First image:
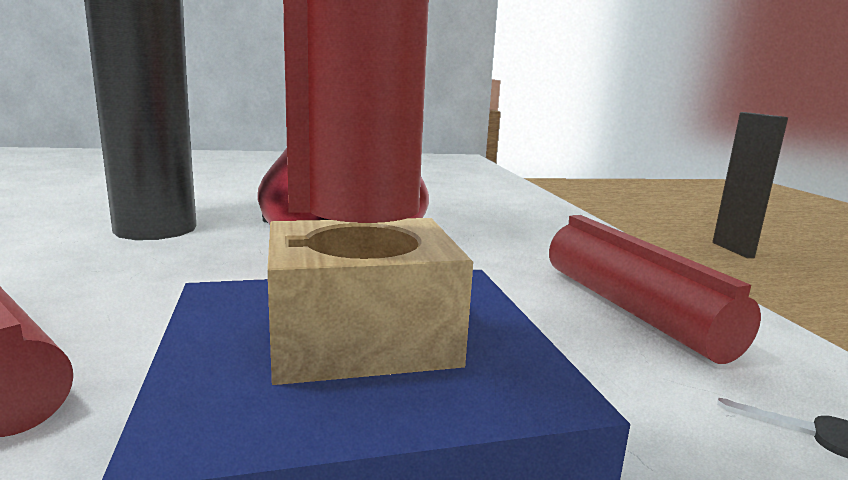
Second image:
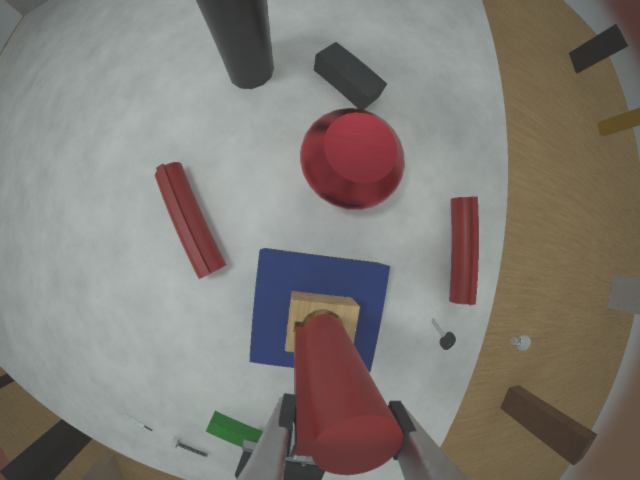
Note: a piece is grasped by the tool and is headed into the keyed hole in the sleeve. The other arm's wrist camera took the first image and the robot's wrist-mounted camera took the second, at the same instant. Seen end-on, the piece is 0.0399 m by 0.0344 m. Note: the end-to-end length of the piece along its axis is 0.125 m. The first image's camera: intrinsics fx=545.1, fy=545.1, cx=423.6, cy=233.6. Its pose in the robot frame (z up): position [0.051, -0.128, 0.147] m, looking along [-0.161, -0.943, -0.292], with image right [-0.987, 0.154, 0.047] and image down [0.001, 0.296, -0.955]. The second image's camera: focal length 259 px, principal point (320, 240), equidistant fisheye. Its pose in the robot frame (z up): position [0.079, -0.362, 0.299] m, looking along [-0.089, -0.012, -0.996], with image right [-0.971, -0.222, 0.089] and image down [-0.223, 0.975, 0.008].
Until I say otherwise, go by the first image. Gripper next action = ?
It's lined up and straight, so slide it straight in.
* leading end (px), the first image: (363, 207)
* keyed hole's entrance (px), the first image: (363, 239)
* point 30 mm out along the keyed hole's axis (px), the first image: (364, 143)
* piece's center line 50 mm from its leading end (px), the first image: (366, 36)
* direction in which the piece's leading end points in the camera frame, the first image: [-0.05, 0.96, 0.29]
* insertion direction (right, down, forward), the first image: [-0.05, 0.96, 0.29]
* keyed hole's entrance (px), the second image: (322, 330)
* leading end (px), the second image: (323, 334)
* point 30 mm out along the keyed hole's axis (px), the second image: (326, 344)
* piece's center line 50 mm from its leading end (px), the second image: (331, 362)
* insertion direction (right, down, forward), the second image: [-0.09, -0.01, 1.00]
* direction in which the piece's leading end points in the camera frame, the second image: [-0.09, -0.01, 1.00]
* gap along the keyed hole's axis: 10 mm
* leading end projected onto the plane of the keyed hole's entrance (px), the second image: (322, 329)
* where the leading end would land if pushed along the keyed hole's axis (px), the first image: (363, 239)
